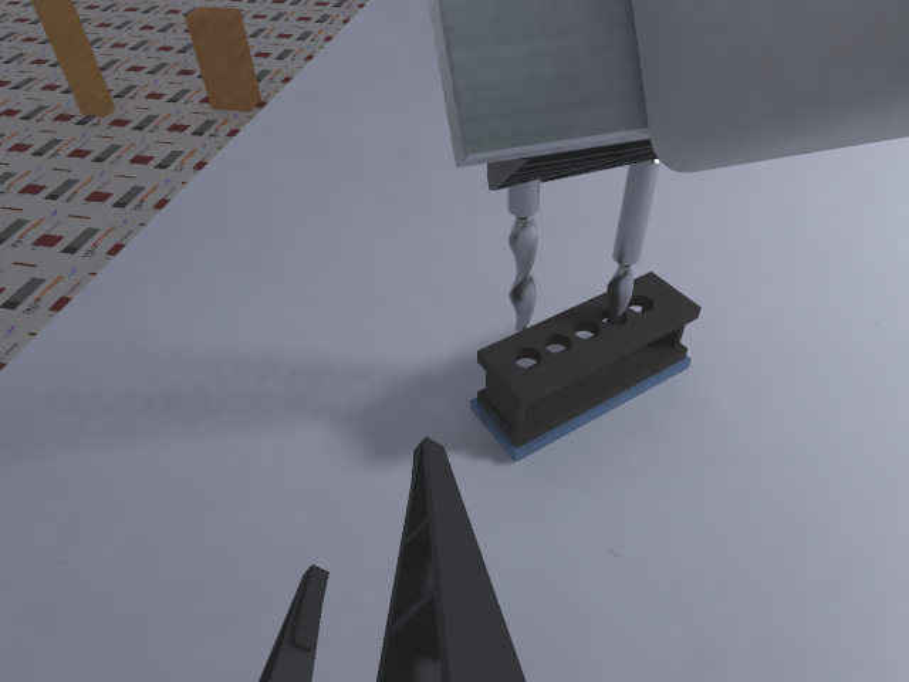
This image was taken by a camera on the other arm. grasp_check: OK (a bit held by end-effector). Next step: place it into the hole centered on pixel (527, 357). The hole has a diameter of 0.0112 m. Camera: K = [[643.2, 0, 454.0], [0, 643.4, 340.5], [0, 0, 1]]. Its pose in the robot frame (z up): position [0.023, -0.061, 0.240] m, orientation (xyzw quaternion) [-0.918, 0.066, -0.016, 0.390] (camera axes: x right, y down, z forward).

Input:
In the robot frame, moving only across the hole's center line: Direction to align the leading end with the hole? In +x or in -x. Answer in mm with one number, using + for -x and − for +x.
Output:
-1
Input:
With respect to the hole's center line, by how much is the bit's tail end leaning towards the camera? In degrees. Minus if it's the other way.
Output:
4.3
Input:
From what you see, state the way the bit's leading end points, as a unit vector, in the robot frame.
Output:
[0.06, 0.06, -1.00]
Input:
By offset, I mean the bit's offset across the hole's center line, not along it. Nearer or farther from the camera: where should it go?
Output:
nearer
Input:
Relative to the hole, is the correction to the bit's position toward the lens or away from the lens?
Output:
Toward the lens
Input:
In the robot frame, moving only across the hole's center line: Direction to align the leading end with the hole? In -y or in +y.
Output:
-y
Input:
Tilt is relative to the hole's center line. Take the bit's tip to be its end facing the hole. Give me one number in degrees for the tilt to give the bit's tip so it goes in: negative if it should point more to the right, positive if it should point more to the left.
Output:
+2.1°
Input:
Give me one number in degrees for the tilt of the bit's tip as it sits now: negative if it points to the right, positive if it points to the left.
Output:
-2.1°
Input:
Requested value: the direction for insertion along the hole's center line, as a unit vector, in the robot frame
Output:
[0.00, 0.00, -1.00]
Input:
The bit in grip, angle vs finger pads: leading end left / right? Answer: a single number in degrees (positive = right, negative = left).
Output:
3.6
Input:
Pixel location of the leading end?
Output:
(522, 323)
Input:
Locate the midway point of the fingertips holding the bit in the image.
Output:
(518, 178)
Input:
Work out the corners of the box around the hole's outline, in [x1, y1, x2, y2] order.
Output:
[513, 347, 542, 367]
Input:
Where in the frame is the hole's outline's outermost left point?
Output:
(513, 356)
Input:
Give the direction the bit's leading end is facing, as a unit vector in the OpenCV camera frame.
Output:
[0.07, 0.67, 0.74]
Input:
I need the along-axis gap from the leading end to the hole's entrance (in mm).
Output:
11 mm
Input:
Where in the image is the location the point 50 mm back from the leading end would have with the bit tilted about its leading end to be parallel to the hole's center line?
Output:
(529, 212)
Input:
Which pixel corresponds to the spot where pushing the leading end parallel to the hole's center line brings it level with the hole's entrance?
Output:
(520, 344)
